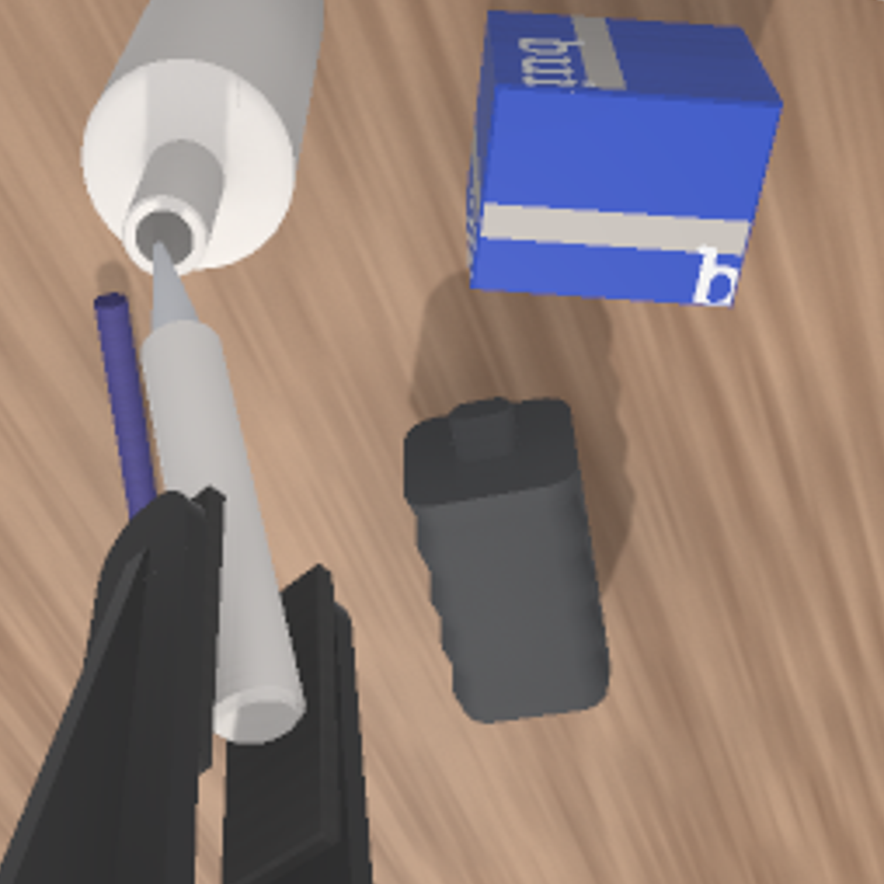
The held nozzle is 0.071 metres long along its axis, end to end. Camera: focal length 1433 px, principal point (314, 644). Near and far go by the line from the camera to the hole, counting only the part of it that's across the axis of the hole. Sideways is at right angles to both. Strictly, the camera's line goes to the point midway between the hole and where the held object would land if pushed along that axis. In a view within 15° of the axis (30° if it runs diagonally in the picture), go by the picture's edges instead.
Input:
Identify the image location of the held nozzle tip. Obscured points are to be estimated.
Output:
(159, 246)

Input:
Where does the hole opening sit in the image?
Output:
(164, 238)

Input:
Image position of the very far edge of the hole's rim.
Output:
(155, 264)

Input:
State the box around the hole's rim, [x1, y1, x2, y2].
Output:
[135, 210, 193, 266]

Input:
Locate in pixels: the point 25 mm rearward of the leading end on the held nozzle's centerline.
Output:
(188, 387)

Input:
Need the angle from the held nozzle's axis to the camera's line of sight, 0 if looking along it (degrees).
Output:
39 degrees

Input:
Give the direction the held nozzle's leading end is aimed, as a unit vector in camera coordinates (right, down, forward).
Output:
[-0.20, -0.80, 0.56]

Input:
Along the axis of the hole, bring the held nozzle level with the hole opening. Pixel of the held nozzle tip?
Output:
(159, 244)

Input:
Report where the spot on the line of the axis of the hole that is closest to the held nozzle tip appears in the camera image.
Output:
(164, 240)

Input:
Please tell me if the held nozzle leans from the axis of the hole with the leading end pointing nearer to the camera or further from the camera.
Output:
Nearer

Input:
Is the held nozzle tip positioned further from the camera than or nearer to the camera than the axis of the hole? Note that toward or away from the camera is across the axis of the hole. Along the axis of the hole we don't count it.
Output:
Further

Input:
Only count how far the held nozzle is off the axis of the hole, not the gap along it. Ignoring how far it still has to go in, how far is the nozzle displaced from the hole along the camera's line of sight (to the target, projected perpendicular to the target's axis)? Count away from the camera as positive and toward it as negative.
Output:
+1.0 mm

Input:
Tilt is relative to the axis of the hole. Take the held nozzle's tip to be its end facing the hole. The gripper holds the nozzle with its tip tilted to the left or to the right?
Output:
The tip is tilted to the left.

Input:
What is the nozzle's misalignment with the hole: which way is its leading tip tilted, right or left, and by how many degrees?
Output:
Left, 19 degrees
